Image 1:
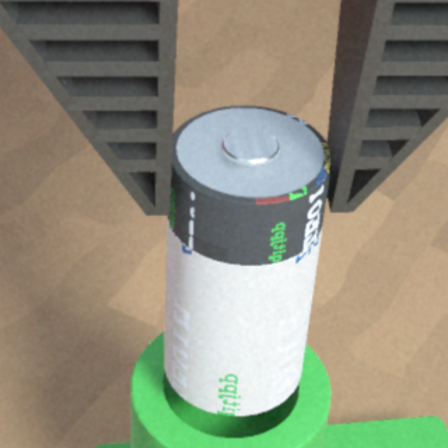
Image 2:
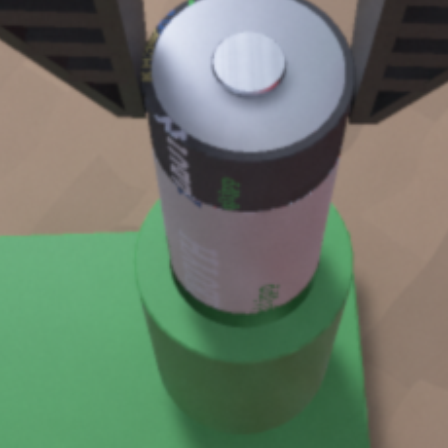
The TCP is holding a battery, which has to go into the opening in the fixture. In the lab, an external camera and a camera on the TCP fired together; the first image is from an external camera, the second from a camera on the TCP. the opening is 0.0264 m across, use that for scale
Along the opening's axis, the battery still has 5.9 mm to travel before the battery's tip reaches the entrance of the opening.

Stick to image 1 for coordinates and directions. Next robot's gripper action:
It's lined up and straight, so slide it straight in.
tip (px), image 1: [232, 363]
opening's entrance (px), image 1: [231, 384]
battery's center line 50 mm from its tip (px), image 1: [250, 150]
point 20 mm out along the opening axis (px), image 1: [237, 310]
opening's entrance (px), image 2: [244, 257]
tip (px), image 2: [244, 242]
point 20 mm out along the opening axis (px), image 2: [245, 204]
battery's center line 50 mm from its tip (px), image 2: [248, 67]
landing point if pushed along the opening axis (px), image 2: [244, 256]
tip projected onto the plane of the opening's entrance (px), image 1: [231, 384]
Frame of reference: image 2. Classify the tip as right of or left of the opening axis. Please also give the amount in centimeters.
0.00 cm
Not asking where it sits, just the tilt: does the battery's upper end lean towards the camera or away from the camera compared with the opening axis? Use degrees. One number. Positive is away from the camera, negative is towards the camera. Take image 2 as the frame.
0
